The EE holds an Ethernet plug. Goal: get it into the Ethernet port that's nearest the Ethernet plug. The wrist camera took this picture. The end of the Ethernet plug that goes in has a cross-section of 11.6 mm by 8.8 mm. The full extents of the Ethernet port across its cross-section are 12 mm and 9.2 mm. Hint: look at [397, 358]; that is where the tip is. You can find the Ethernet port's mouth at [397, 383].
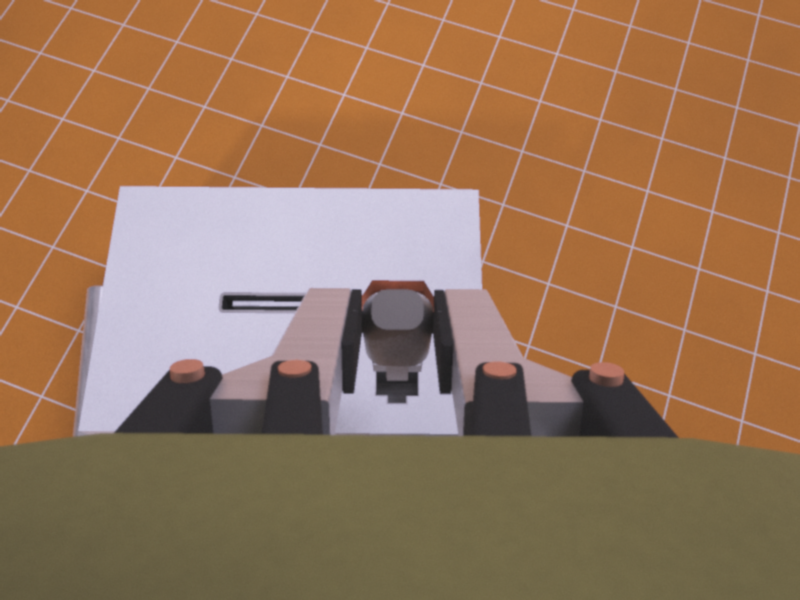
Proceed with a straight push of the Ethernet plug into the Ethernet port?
Yes. It's lined up and straight, so slide it straight in.
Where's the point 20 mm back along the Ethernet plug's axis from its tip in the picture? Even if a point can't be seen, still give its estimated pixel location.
[397, 334]
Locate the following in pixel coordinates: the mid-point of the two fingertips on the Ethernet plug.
[397, 311]
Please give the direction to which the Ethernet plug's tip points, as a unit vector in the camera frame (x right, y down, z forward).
[0.00, 0.34, 0.94]
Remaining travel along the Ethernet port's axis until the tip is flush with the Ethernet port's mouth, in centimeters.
Can't tell exactly from nearly end-on: probably 2.10 to 4.10 cm. A side view would settle it.
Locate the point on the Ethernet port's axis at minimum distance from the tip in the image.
[397, 358]
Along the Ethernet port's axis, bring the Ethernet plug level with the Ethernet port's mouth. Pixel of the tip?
[397, 384]
